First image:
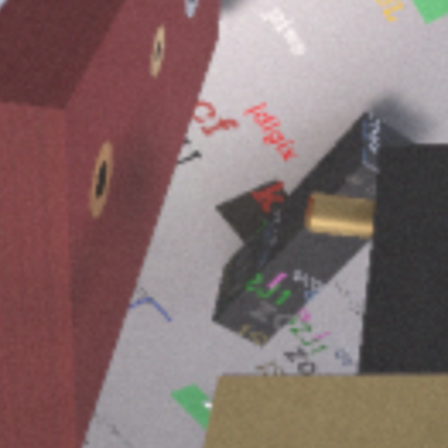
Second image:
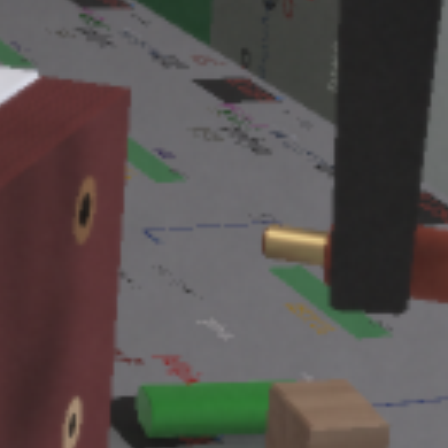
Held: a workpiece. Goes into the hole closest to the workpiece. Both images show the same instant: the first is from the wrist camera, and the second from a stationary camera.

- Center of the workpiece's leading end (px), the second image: x=264, y=240
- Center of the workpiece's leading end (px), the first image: x=306, y=211
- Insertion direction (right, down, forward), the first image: [-0.99, -0.13, -0.04]
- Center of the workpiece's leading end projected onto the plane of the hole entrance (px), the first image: x=102, y=185
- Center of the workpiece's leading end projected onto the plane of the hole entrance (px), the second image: x=82, y=214

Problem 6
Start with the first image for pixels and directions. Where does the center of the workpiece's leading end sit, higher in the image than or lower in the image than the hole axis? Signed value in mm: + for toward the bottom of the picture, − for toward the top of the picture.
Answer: 0.8

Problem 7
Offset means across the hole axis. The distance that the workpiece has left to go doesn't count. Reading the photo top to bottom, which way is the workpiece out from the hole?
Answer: Toward the bottom
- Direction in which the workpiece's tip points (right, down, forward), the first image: [-0.99, -0.13, -0.05]
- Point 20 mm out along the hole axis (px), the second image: x=206, y=227
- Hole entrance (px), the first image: x=101, y=179
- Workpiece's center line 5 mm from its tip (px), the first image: x=340, y=215

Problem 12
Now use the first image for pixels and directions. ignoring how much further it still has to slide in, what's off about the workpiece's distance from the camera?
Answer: it's too far

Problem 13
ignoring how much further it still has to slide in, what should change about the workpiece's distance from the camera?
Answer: make it closer
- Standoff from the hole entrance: 29.7 mm
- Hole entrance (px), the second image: x=84, y=210
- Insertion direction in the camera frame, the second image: [-0.98, -0.13, 0.11]
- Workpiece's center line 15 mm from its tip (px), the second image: x=357, y=253
